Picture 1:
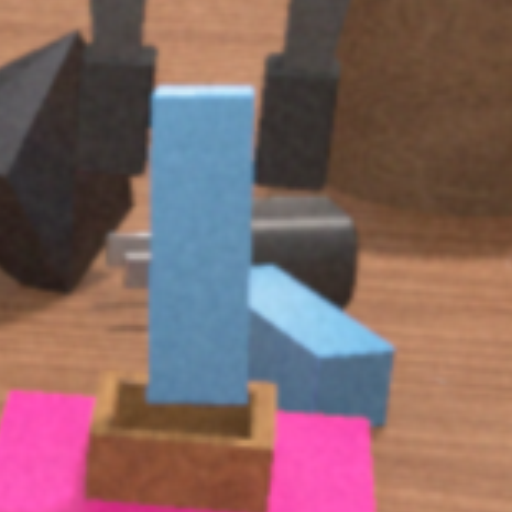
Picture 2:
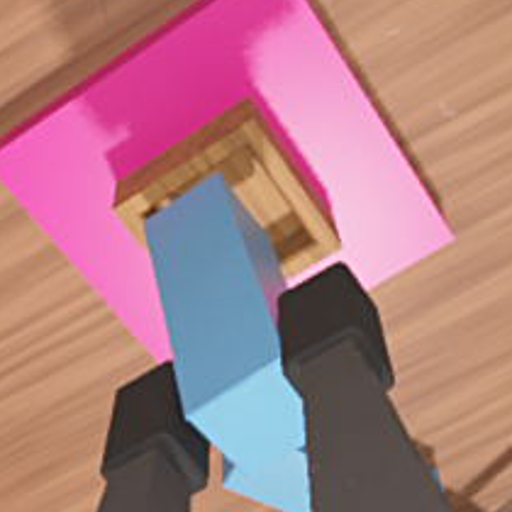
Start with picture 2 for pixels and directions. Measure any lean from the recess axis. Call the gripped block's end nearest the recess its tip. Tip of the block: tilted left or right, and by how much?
Left by 8°
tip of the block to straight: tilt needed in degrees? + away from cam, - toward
+6°
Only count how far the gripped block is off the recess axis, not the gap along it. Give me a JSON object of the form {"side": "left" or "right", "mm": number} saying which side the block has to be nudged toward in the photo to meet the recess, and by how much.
{"side": "right", "mm": 4}
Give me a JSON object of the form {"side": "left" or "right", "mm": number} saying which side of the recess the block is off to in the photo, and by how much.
{"side": "left", "mm": 4}
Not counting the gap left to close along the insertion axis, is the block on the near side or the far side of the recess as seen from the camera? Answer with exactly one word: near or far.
near
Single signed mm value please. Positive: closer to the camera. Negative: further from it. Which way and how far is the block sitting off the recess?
3
